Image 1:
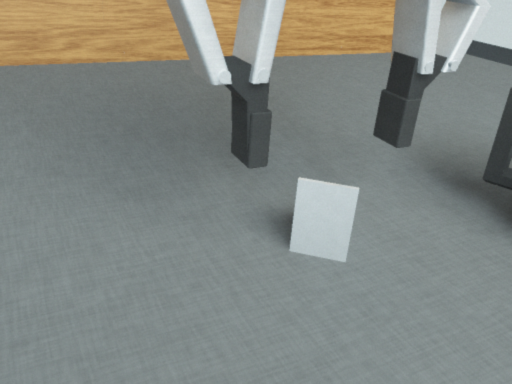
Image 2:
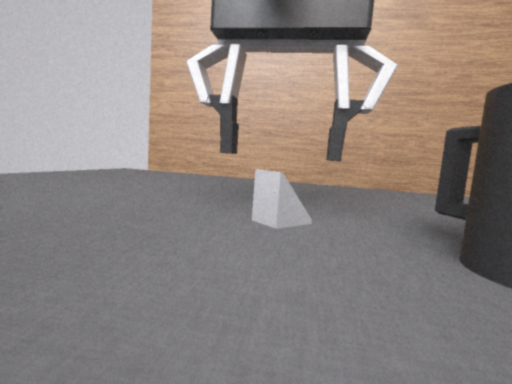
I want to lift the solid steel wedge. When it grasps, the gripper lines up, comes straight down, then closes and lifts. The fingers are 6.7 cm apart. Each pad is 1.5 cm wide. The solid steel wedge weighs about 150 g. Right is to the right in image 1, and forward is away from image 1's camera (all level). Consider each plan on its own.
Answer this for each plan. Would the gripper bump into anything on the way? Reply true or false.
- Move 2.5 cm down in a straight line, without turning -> false
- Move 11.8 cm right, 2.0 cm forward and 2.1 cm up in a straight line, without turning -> true
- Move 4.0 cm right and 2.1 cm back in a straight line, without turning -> false
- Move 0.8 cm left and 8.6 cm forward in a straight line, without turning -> false
